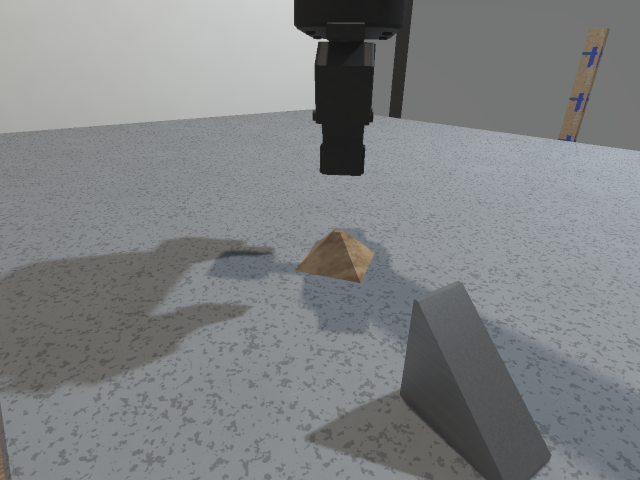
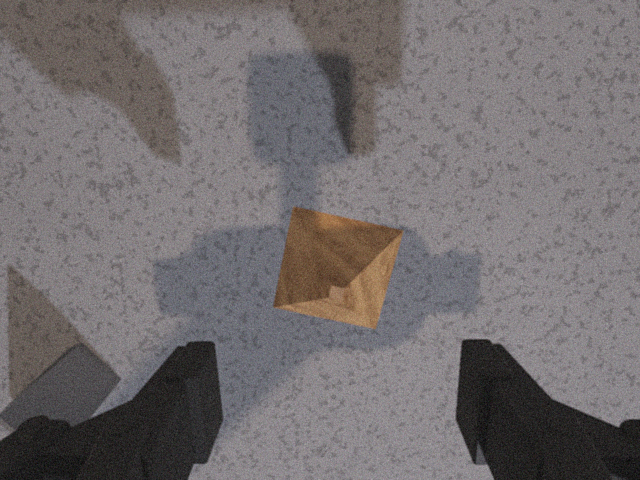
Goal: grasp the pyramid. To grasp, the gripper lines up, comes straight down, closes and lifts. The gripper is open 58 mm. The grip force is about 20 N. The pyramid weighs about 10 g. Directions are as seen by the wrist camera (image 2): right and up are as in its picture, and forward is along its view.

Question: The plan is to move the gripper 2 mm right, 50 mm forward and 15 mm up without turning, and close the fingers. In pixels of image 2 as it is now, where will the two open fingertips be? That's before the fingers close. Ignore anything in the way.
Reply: (257, 294) and (416, 292)

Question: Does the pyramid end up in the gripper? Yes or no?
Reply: No

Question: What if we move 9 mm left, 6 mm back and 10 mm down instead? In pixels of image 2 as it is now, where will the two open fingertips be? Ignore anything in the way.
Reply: (176, 431) and (427, 431)

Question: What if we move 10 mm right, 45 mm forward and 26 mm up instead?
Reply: (279, 266) and (444, 263)

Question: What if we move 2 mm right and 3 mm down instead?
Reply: (229, 394) and (467, 393)

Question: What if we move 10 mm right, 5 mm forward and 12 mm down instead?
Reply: (261, 421) and (488, 421)

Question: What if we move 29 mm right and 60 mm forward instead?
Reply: (330, 329) and (480, 328)

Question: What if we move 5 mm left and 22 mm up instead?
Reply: (200, 293) and (438, 290)

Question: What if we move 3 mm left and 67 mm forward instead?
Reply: (253, 325) and (396, 324)
